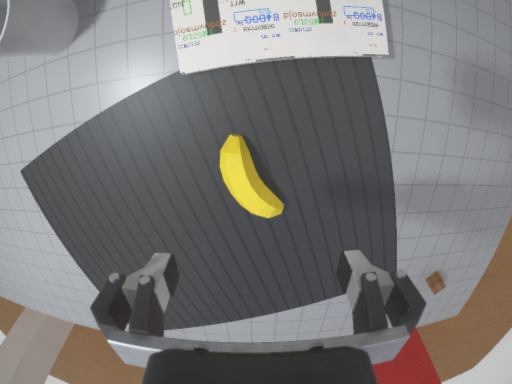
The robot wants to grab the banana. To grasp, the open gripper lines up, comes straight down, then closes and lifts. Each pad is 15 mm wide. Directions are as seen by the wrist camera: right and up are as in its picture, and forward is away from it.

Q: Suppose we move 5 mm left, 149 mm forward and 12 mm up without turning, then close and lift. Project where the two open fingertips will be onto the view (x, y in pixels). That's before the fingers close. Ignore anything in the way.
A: [214, 214] and [289, 213]

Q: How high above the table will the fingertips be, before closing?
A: 16 mm

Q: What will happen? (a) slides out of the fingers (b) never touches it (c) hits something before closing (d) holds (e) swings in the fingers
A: a

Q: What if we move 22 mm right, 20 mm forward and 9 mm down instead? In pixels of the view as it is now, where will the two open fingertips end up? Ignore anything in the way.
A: [225, 272] and [361, 266]

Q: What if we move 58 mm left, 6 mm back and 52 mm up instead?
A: [72, 160] and [213, 151]

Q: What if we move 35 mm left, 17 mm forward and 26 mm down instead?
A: [134, 293] and [264, 300]

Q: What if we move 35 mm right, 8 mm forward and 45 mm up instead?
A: [249, 172] and [394, 172]
